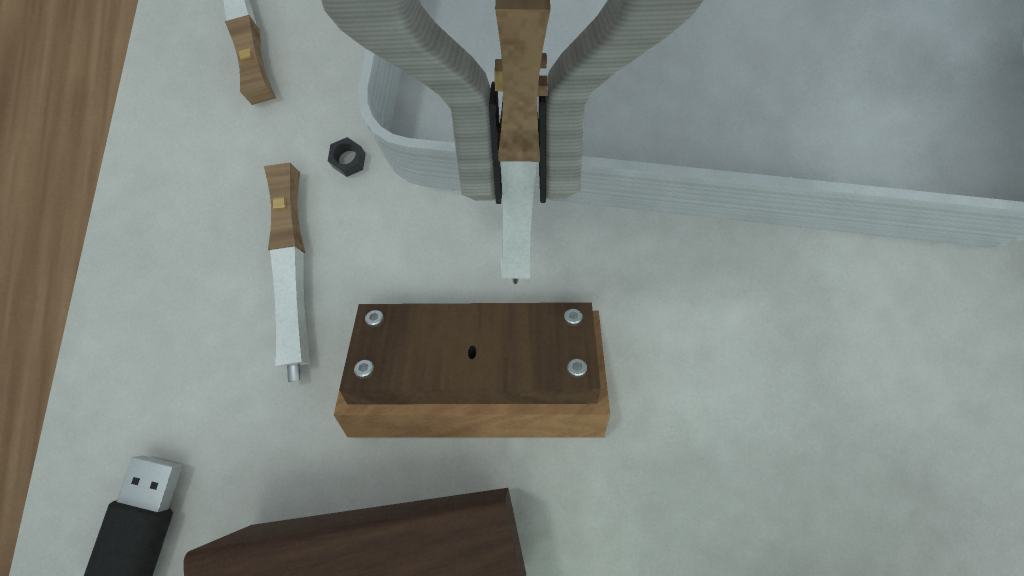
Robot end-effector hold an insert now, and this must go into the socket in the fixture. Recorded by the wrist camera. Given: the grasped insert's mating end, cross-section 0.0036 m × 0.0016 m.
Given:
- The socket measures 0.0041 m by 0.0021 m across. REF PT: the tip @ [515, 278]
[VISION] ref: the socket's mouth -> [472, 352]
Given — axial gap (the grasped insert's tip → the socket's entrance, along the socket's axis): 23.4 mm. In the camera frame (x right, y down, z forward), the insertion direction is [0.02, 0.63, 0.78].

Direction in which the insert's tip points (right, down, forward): [-0.01, 0.60, 0.80]
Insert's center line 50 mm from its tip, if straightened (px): [509, 80]
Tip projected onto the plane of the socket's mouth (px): [517, 334]

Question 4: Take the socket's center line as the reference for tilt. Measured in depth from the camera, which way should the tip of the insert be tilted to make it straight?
Toward the camera

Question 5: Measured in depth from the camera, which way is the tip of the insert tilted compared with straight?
Away from the camera

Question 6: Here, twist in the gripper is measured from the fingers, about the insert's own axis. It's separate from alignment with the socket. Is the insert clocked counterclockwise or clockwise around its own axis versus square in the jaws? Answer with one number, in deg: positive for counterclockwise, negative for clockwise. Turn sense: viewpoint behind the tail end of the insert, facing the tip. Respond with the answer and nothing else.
-0.1

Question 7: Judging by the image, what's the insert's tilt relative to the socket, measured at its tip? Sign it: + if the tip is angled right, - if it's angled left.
-1.8°

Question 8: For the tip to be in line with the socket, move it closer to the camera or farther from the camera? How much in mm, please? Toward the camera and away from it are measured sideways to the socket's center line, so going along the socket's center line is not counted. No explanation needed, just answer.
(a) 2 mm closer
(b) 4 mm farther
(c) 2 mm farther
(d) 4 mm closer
d

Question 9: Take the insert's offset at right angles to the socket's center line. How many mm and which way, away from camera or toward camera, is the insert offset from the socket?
4 mm away from the camera.

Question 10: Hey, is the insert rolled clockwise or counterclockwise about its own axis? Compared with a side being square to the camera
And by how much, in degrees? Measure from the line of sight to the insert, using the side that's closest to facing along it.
Counterclockwise, 0.9 degrees
